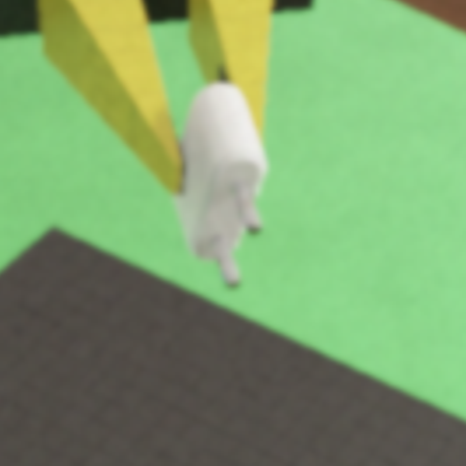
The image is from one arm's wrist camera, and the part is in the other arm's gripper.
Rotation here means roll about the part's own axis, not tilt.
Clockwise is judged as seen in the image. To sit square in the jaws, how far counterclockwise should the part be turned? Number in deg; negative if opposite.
13
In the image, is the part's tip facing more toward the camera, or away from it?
Toward
